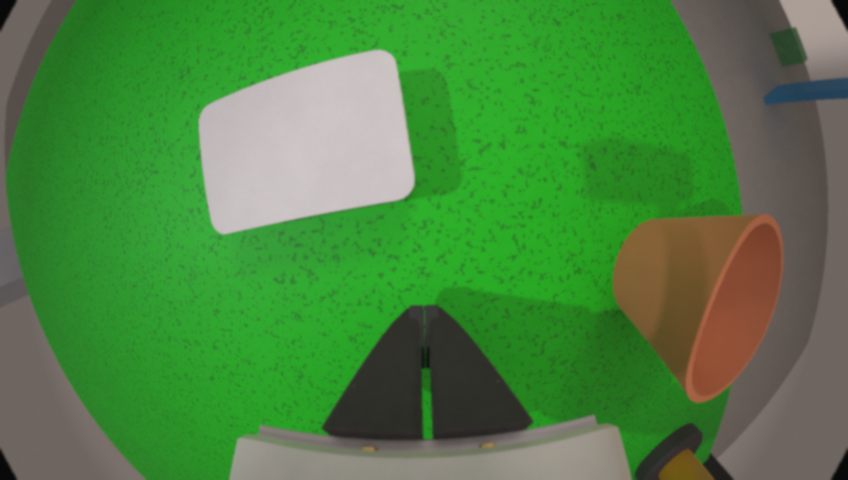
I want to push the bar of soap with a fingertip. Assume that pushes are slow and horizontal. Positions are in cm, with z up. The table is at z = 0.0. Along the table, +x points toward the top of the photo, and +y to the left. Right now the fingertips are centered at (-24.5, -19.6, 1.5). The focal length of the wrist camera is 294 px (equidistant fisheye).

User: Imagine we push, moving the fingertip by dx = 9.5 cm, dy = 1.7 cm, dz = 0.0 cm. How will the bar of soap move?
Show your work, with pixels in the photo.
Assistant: The push goes from (424, 318) to (380, 93).
In the photo, it goes mostly up.
The center of mass is at (301, 146).
The push's line passes right of the center of mass.
Pushing up, right of the center of mass, turns it counterclockwise.
Answer: It slides, and turns counterclockwise by about 45° (seen from above).
